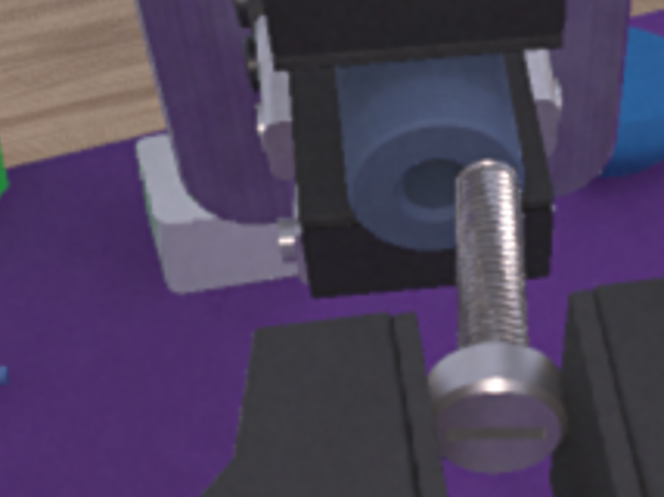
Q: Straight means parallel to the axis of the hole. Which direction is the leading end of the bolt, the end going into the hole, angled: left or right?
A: right
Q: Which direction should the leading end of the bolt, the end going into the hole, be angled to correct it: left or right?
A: left
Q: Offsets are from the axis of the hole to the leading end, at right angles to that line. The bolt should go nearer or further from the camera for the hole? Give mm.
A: Further, 5 mm.
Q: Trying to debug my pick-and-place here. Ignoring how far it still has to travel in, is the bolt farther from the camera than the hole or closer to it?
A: Closer
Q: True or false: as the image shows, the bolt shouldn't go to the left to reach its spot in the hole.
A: False
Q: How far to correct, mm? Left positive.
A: 4 mm
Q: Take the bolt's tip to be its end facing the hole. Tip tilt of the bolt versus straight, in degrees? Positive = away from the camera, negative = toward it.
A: +5.3°
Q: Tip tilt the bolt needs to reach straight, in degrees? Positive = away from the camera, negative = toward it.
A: -5.3°
